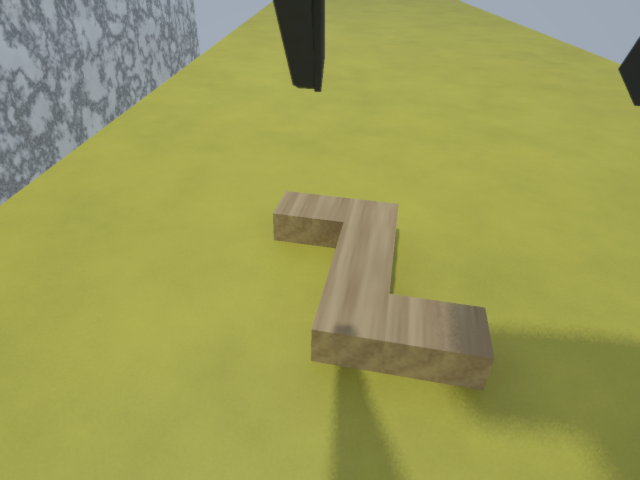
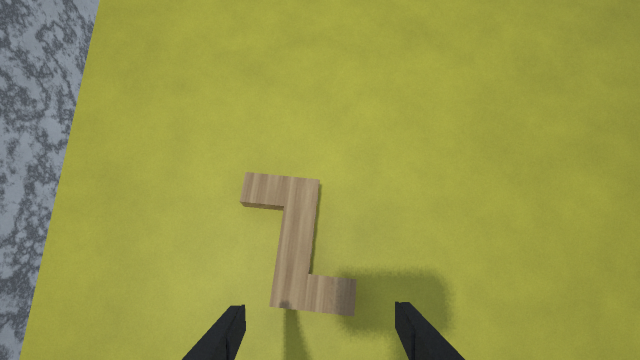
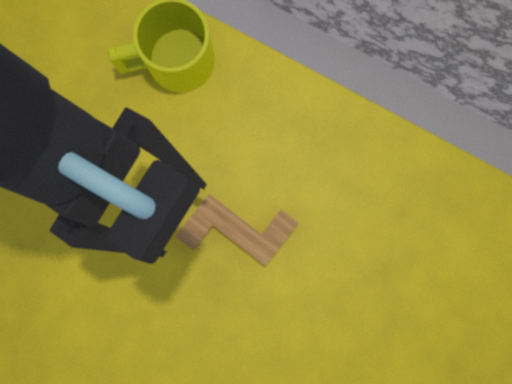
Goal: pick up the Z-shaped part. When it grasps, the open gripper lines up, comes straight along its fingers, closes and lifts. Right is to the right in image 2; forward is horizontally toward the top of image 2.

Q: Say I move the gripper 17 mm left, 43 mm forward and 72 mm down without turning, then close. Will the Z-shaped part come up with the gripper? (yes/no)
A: no

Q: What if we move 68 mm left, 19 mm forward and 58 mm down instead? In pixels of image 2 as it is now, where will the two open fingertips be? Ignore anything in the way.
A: (156, 277) and (258, 275)

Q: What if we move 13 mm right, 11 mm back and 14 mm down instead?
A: (280, 341) and (419, 338)
